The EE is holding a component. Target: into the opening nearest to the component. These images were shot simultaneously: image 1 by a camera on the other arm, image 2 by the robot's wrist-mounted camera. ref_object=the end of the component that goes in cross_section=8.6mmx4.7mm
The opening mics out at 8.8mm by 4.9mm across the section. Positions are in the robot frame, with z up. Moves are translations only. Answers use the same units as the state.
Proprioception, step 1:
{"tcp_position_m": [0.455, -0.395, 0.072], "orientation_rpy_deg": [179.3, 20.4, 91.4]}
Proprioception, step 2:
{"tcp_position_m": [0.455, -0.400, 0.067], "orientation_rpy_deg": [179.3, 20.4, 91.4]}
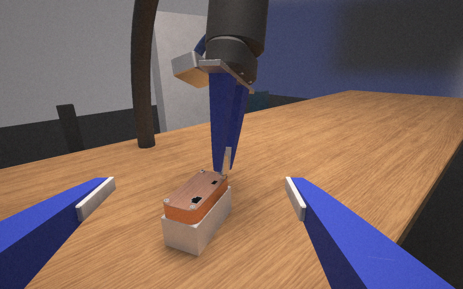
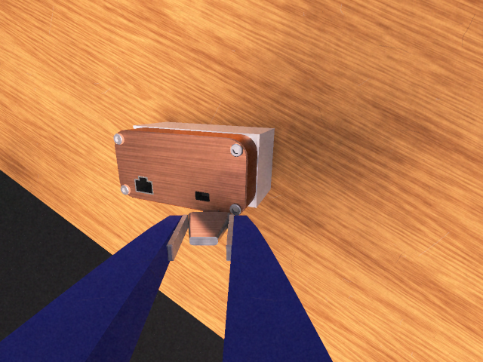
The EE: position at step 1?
[0.455, -0.395, 0.072]
